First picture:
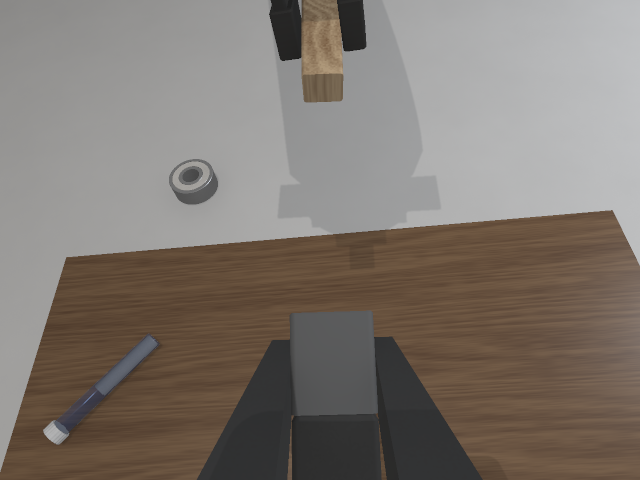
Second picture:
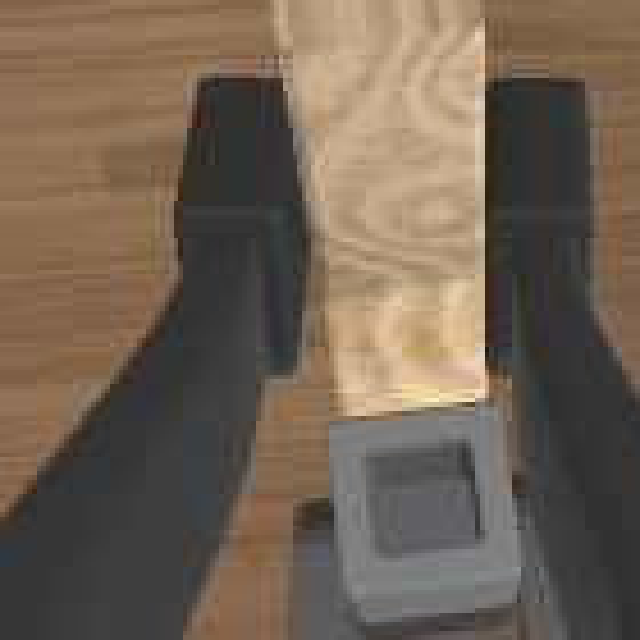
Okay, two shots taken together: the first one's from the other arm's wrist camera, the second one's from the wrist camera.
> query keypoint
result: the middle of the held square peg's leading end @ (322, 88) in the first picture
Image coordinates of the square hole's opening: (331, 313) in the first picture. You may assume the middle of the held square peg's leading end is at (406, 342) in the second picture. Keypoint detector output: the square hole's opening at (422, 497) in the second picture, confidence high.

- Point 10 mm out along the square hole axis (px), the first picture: (329, 277)
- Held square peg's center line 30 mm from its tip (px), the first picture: (320, 16)
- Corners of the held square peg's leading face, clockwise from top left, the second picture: (326, 287), (469, 269), (489, 399), (341, 418)
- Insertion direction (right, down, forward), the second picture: [-0.05, 0.30, 0.95]
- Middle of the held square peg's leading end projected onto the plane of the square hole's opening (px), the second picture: (421, 497)
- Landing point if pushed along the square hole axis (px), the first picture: (330, 313)
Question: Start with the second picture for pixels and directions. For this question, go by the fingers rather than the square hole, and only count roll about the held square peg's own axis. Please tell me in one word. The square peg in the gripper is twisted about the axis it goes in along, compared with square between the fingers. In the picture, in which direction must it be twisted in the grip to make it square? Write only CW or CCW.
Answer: CW
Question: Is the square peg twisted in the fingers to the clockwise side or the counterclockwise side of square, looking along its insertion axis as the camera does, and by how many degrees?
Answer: the counterclockwise side, 8 degrees
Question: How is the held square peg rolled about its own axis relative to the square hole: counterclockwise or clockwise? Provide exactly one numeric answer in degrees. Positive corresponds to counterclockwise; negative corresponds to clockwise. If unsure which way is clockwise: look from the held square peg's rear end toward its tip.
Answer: 0
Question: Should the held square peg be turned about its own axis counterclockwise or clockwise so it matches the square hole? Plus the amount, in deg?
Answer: 0 degrees
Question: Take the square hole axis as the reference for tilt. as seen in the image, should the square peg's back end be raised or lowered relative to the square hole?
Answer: it should be lowered.
